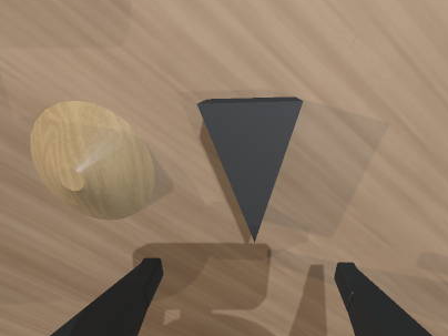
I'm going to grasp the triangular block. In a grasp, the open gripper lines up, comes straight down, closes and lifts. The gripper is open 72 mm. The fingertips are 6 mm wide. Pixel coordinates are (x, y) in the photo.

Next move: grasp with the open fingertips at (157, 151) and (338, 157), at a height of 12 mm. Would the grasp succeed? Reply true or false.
true
